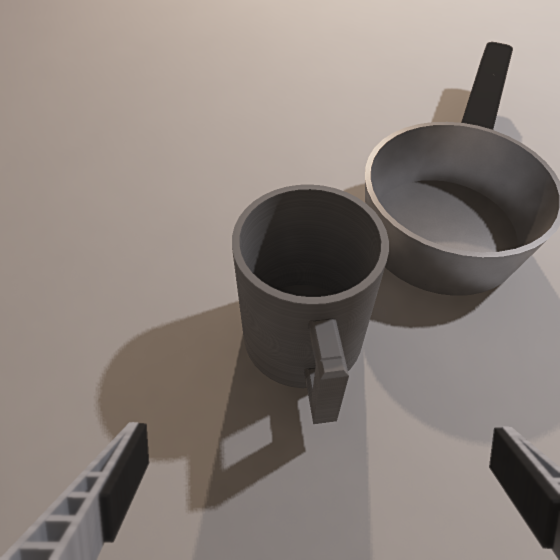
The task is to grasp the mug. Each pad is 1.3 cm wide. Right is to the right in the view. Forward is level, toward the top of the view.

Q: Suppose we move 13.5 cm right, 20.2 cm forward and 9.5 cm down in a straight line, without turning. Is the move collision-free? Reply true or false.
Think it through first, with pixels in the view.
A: Path of the gripper's tip: (319, 445) to (494, 188)
Height above the table: 12.2 cm to 2.8 cm
After 9.2 cm, a finger hits the mug at (306, 302).
Answer: false
